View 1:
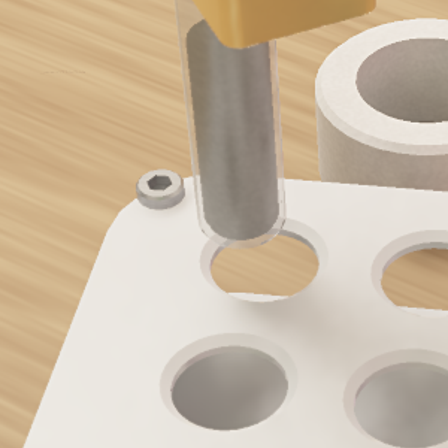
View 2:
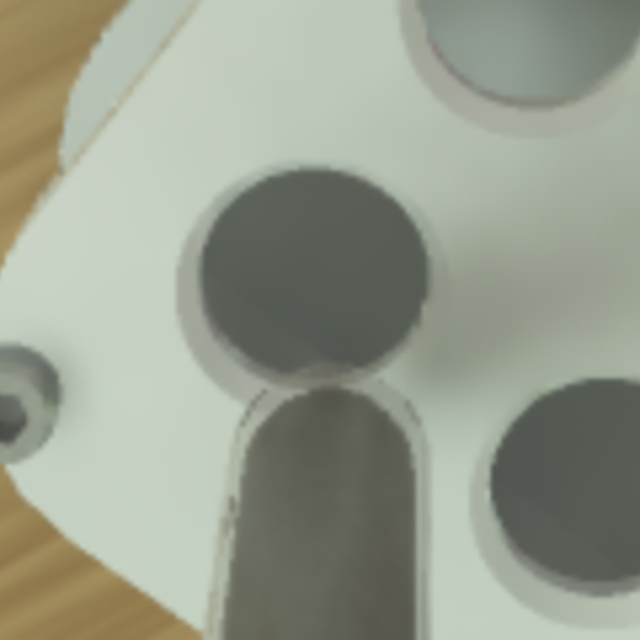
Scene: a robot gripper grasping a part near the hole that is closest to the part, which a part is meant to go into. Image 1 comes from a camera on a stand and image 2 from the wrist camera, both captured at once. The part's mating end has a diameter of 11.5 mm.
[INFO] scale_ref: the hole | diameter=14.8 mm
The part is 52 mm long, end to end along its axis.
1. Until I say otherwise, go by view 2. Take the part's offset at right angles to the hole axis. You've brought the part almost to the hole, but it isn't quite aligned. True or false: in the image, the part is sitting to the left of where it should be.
False
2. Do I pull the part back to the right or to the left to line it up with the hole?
left
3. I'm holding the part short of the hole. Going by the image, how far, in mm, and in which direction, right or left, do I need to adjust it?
2.0 mm, left
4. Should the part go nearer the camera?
Yes
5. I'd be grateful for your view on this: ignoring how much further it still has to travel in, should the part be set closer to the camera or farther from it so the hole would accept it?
closer
